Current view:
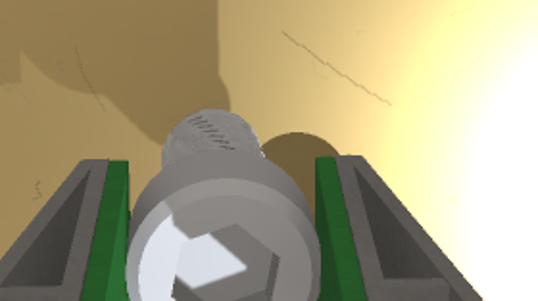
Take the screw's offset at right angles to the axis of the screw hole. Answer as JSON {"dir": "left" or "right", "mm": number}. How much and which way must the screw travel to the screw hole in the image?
{"dir": "right", "mm": 10}
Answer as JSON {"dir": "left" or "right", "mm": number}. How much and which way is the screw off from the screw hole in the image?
{"dir": "left", "mm": 10}
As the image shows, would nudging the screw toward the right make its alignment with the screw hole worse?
No
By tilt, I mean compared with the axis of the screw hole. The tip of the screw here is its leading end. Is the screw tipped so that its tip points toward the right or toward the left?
Its tip points toward the left.
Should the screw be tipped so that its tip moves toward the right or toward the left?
Its tip should move toward the right.
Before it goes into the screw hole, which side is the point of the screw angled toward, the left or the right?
It's angled toward the left.
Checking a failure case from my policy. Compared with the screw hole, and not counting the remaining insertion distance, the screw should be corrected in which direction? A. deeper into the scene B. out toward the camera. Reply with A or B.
A
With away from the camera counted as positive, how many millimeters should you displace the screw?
7 mm
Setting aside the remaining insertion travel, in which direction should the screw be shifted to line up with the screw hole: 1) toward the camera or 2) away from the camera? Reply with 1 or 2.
2
